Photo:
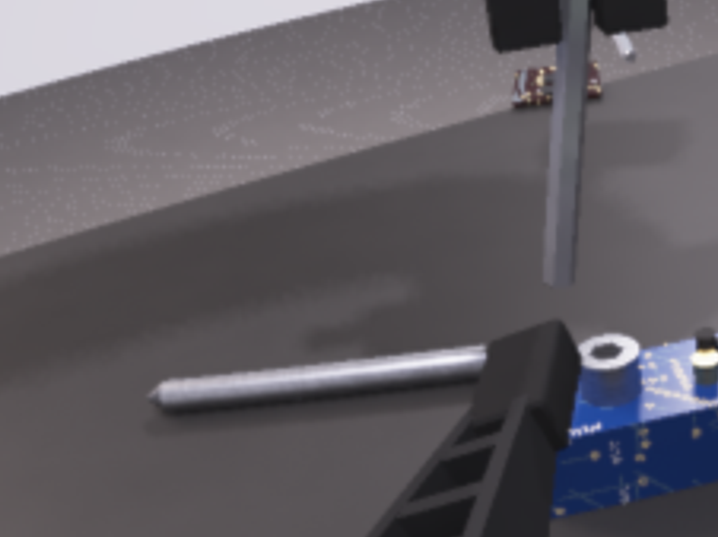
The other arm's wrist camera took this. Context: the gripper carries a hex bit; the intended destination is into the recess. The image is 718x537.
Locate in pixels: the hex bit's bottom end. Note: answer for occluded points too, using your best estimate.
(558, 283)

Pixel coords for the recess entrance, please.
(606, 351)

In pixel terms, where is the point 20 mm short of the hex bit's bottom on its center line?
(565, 168)

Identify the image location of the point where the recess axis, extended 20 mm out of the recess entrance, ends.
(592, 242)

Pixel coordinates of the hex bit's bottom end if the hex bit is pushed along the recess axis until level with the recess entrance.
(566, 333)

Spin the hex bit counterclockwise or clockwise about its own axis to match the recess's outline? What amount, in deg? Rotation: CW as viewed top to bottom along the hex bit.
Hard to tell from this view: probably between 12.0 degrees clockwise and 32.0 degrees counterclockwise. I'd look again from closer, or from another side.

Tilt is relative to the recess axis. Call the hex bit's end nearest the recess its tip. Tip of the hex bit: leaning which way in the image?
Left

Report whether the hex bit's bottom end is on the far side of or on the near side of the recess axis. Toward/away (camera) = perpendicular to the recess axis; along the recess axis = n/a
Far side

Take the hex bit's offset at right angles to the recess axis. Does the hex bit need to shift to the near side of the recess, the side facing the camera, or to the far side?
near

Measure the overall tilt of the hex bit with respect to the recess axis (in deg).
11.5 degrees
